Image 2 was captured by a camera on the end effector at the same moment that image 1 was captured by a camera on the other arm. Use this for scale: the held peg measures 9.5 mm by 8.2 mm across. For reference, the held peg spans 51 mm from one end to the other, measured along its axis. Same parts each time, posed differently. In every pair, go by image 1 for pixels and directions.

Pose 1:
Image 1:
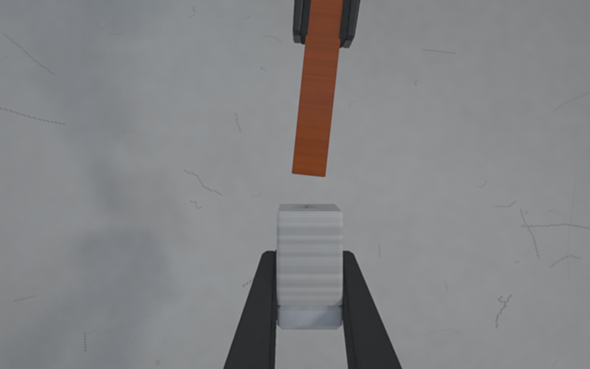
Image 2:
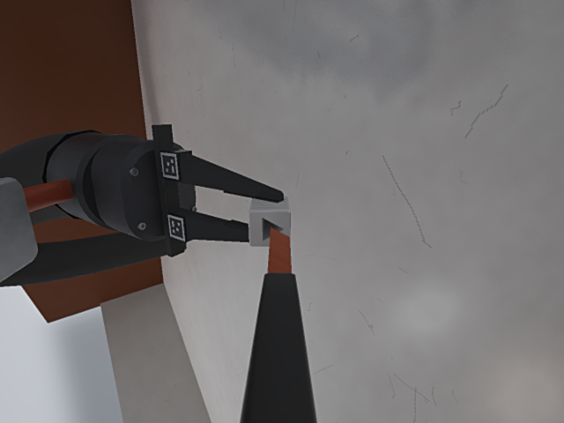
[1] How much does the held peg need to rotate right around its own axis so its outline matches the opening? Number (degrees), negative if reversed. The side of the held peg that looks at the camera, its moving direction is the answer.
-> 1
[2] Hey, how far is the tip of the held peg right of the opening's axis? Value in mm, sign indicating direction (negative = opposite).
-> -0.1
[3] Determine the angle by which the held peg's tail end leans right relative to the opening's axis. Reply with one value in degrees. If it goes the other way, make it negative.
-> 6
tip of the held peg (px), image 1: (308, 175)
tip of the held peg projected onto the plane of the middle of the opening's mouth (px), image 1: (308, 205)
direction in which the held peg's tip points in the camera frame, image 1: [-0.10, 0.99, 0.06]

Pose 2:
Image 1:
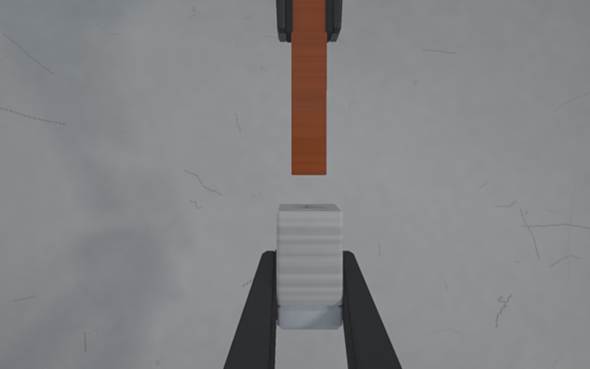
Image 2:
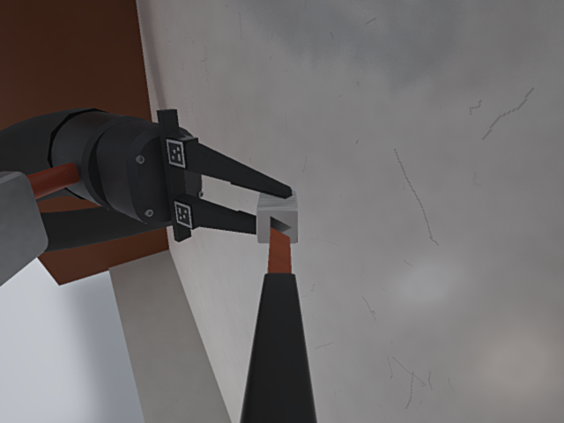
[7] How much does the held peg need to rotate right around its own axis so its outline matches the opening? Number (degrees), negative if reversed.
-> 0
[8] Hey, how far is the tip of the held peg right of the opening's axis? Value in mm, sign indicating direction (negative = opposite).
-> 0.0
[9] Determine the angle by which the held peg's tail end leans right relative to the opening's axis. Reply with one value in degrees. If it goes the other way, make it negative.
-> 0
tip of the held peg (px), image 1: (308, 174)
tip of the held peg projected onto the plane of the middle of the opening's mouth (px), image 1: (308, 207)
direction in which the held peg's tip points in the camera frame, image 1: [0.00, 1.00, 0.04]

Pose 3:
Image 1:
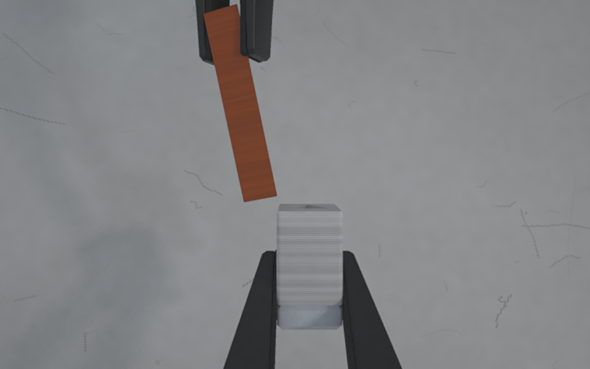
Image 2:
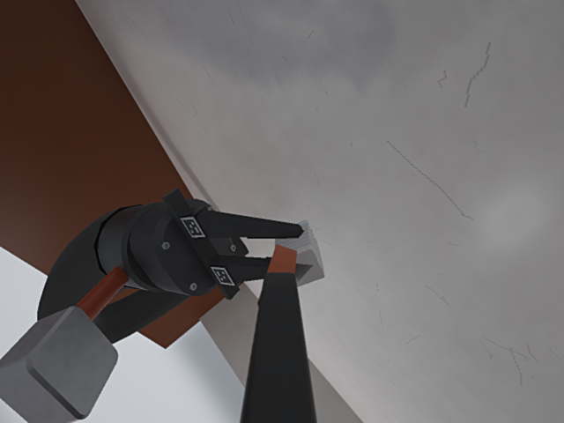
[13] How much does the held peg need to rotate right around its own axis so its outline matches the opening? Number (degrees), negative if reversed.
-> 11
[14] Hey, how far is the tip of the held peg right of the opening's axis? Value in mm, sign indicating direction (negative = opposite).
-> -12.5
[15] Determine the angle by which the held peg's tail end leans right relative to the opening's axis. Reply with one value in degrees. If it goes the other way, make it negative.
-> -12
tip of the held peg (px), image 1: (263, 198)
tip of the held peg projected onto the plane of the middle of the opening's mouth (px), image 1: (263, 208)
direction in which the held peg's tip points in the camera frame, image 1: [0.20, 0.98, 0.05]

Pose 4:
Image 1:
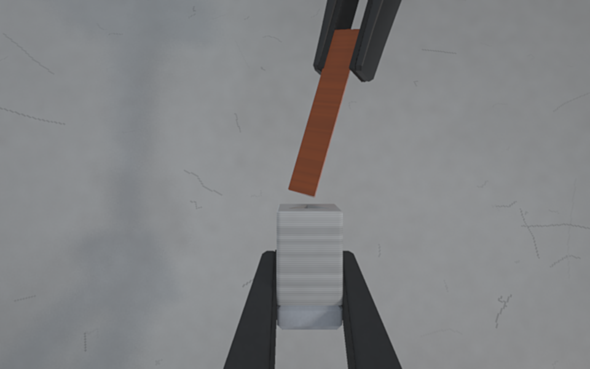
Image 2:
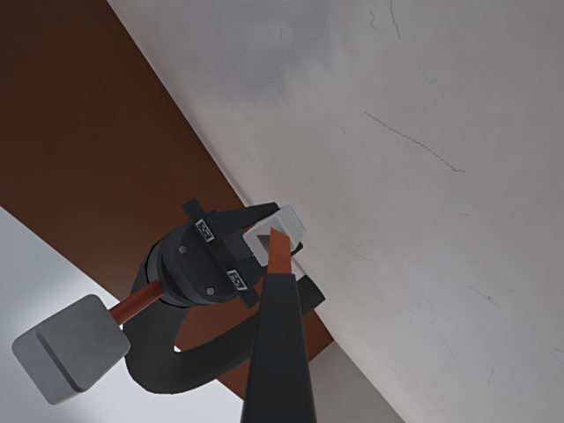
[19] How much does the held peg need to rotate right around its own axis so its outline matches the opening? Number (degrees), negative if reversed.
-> 35
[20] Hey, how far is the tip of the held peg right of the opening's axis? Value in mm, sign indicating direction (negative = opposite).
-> -0.8
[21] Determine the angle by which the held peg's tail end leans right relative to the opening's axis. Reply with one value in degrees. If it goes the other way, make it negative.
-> 16
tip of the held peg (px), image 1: (305, 194)
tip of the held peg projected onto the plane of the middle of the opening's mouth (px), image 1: (305, 204)
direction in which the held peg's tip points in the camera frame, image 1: [-0.28, 0.96, -0.08]
